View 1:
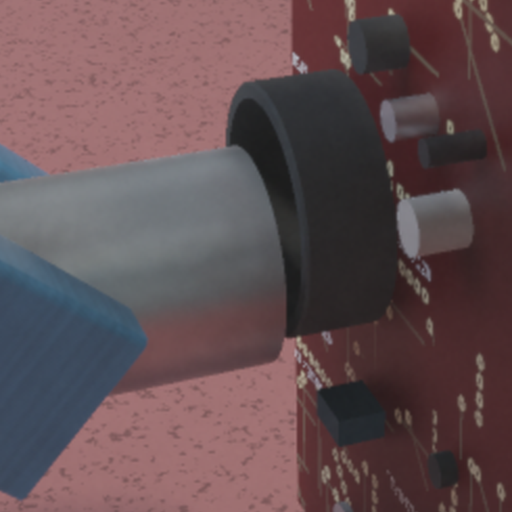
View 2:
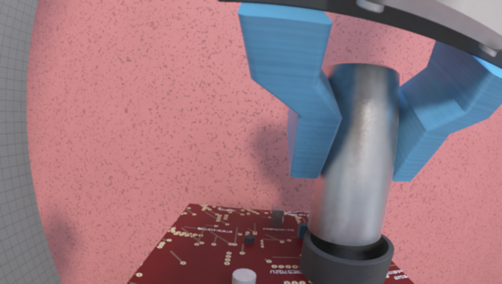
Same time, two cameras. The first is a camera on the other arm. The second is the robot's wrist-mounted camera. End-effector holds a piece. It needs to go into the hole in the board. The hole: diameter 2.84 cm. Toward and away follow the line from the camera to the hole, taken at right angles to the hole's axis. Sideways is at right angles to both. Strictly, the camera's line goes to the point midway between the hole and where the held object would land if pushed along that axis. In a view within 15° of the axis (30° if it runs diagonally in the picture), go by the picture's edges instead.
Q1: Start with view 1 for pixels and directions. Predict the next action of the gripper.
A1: Move the piece 5.1 mm up in the image and 2.4 mm closer to the camera. Then guide it straight in.
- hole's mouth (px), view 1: (263, 210)
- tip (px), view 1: (250, 254)
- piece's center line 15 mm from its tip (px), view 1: (132, 276)
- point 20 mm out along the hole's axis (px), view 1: (104, 238)
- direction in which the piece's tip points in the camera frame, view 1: [0.88, -0.14, 0.45]
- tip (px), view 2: (344, 228)
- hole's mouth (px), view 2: (349, 240)
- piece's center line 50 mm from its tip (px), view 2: (360, 88)
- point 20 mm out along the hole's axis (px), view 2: (360, 184)
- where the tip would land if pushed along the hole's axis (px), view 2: (343, 233)
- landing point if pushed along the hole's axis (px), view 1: (265, 251)
